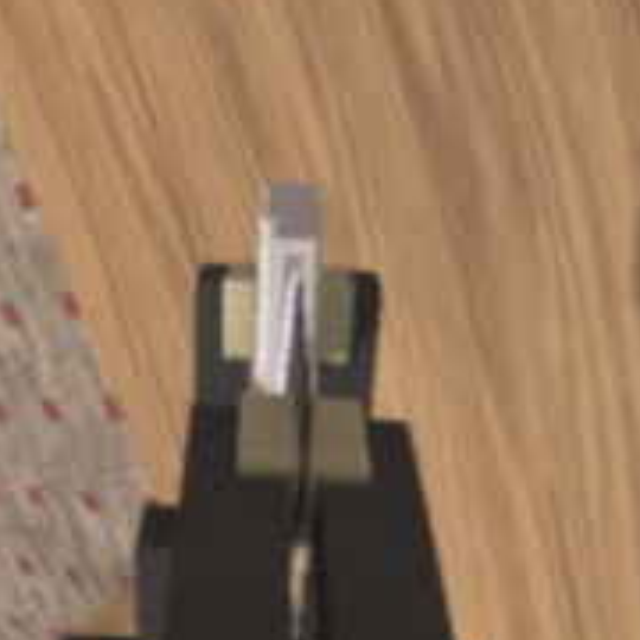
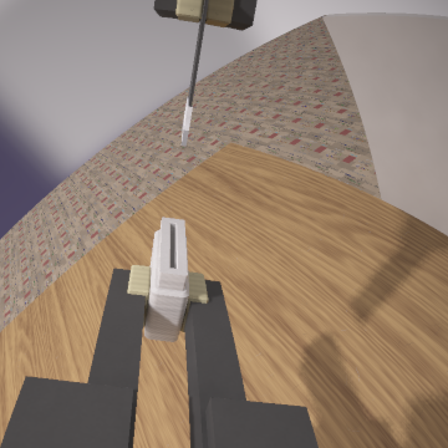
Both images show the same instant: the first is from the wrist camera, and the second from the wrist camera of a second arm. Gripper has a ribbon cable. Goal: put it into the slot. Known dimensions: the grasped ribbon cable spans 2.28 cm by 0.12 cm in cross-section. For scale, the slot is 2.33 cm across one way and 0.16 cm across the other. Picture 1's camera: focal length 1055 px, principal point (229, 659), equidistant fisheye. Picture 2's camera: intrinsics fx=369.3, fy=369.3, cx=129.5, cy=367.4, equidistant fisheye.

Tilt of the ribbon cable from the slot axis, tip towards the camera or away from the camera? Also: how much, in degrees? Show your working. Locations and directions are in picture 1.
If it were straight, the ribbon cable would be seen about 28° from end-on
It's seen about 24° from end-on
Its tail end leans 28 - 24 = 4° towards the camera, so its tip points away from the camera
Answer: 4° away

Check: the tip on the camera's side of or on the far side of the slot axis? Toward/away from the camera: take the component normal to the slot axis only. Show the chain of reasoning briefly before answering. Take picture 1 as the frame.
Picture 1: tip at (288, 332), slot at (289, 319)
Picture 2: tip at (184, 136), slot at (173, 243)
Let g be the gap along the axis, d the offset away from picture 1's camera, and s the offset to the right in picture 1
s ≈ -0.2 mm
In picture 1 it looks 1.8 mm out along the axis: 0.45 g + 0.89 d = 1.8
In picture 2 it looks 29.5 mm out along the axis: 0.85 g - 0.52 d + 0.08 s = 29.5
Solving: g = 27.5 mm, d = -11.9 mm
Answer: camera's side

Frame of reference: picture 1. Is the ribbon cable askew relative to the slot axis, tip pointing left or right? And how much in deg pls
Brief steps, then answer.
Tip at (288, 332)
30 mm back along its center line: (293, 444)
If it were straight, that would be at (288, 457)
The difference has a component of 4.3 px right
At about 9.03 px/mm, that's 4.3 / 9.03 = 0.5 mm
Its tail end leans asin(0.5 / 30) = 1° that way, so its tip points left
Answer: 1° left

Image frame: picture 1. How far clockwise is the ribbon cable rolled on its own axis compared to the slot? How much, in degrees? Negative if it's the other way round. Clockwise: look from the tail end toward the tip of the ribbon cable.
3

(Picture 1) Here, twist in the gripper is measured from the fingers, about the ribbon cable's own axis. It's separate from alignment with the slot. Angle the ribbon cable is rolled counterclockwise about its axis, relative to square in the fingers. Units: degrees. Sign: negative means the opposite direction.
0
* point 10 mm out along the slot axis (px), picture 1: (289, 349)
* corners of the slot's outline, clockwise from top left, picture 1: (287, 254), (298, 255), (290, 381), (281, 380)
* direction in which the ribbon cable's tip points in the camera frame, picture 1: [0.03, -0.67, 0.74]
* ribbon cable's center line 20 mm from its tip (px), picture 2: (195, 65)
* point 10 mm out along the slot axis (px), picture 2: (179, 211)
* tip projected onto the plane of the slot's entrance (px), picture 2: (170, 221)
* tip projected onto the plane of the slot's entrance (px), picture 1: (287, 253)

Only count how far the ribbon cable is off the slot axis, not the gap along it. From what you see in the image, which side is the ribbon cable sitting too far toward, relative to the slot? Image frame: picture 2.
The left

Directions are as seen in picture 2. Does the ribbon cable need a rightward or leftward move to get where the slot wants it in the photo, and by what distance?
Rightward, 1.9 mm
